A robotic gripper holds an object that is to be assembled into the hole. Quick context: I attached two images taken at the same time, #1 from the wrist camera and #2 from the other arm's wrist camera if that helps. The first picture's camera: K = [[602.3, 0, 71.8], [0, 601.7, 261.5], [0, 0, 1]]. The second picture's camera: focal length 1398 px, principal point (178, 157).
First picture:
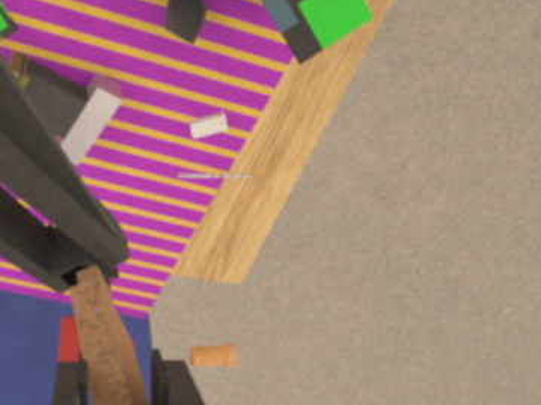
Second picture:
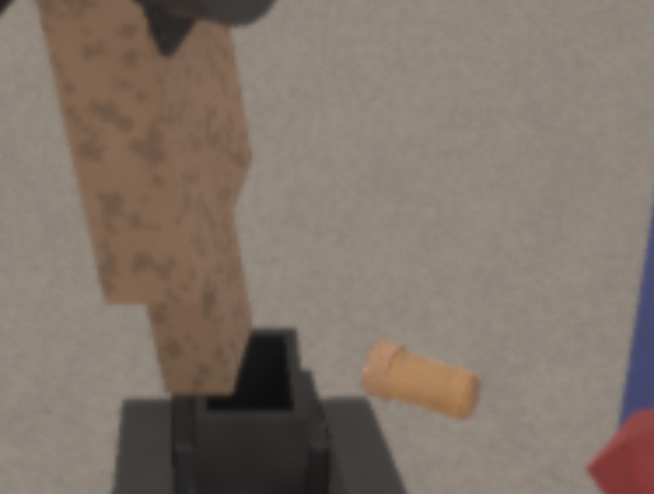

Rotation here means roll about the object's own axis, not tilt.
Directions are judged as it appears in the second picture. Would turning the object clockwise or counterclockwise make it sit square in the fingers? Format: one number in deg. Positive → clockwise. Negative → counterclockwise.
+22
